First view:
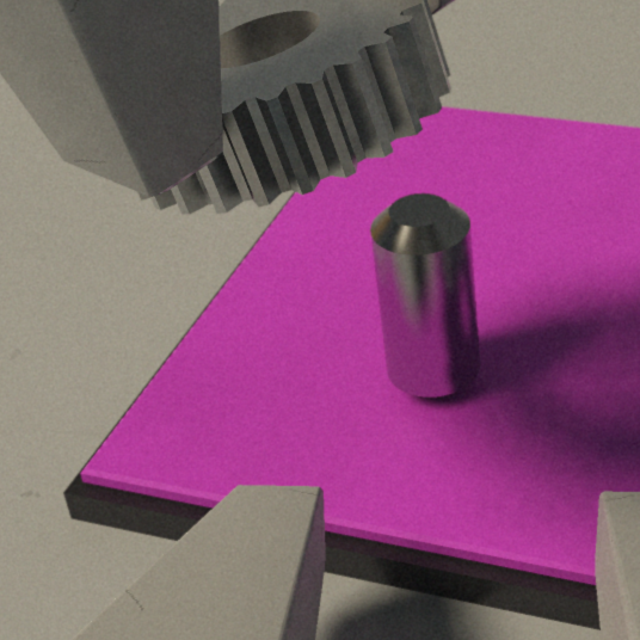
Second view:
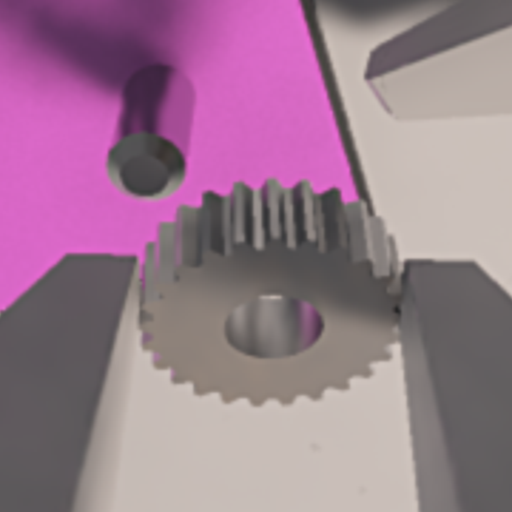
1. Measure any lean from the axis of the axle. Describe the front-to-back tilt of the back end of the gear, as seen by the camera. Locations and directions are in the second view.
Leaning away from the camera
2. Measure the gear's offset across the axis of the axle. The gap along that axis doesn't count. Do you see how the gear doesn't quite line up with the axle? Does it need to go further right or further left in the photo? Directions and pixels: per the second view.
It needs to go further left.
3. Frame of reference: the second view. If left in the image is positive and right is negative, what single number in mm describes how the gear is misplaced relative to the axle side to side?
-16 mm
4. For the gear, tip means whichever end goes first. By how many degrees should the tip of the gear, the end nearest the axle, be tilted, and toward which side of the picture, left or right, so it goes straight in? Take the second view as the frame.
5° to the right
